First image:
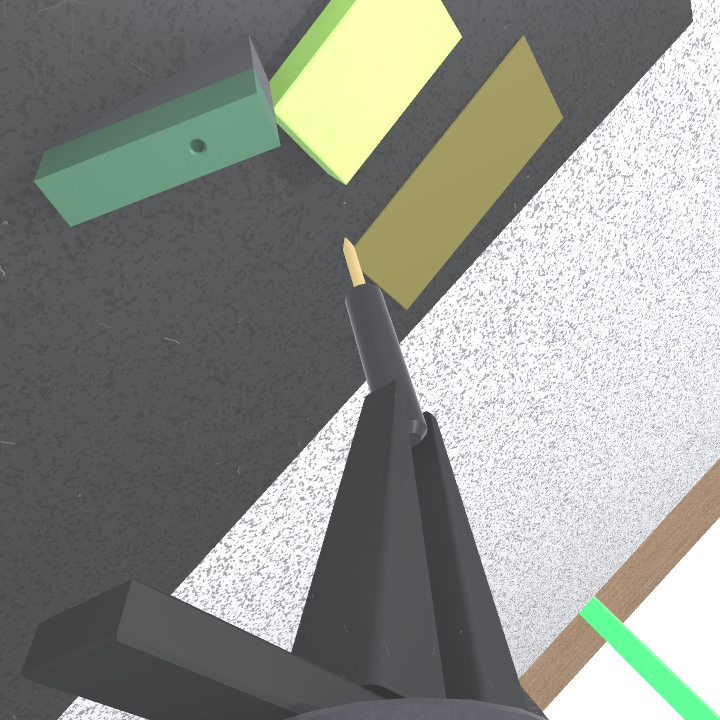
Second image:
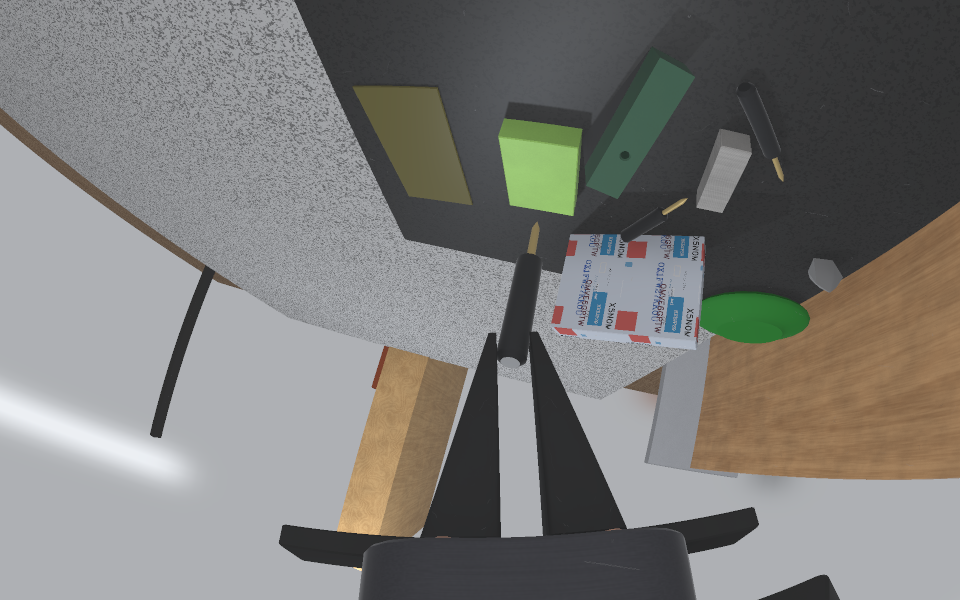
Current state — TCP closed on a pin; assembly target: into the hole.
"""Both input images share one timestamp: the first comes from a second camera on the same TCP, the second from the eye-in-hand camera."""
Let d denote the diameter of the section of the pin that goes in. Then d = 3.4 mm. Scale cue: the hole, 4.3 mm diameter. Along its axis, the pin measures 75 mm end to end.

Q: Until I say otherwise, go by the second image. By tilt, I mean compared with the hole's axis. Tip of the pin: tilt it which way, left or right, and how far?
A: 3.0° to the left
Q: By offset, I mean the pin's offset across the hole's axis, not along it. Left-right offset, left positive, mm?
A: 42 mm
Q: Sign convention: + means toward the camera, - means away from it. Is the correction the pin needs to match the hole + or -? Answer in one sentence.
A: The correction is +.
